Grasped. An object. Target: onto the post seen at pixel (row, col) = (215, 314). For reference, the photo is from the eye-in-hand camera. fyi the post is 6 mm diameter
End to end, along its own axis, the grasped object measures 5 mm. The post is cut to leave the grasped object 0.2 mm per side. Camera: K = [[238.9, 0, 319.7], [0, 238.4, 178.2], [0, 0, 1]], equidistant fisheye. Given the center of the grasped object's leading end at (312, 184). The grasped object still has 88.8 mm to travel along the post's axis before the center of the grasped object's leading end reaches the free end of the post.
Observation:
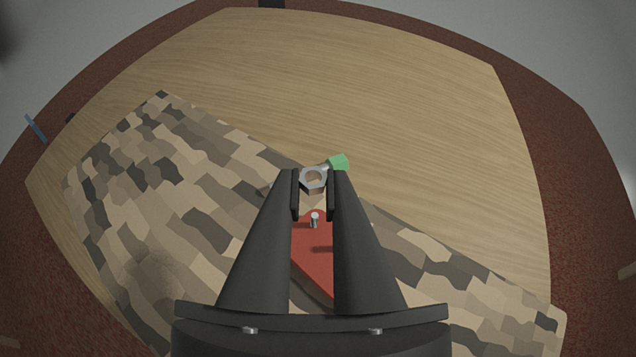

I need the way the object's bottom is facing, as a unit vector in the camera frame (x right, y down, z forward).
[-0.05, 0.57, 0.82]

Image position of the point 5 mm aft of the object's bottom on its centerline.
(313, 177)

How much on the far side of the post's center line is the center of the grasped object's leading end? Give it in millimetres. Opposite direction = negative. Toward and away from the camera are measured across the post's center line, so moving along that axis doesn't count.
-30

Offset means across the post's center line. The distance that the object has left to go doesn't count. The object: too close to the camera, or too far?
Too close

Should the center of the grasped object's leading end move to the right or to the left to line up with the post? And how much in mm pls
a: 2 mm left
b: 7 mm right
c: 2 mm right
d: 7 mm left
c

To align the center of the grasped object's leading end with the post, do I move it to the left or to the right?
Right

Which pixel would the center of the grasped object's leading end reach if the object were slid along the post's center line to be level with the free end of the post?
(309, 252)

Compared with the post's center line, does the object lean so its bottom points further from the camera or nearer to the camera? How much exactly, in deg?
Hard to tell from this view: somewhere between 23° nearer and 16° further. I'd look again from closer, or from another side.
